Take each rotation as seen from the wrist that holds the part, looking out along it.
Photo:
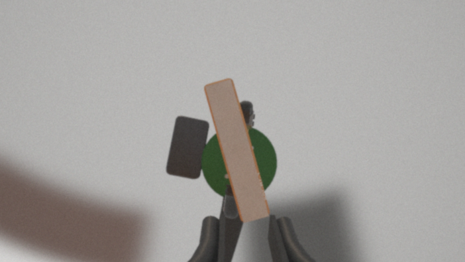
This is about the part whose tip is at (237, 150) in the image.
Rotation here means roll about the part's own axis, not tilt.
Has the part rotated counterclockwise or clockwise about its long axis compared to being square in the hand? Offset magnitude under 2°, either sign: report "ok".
Clockwise
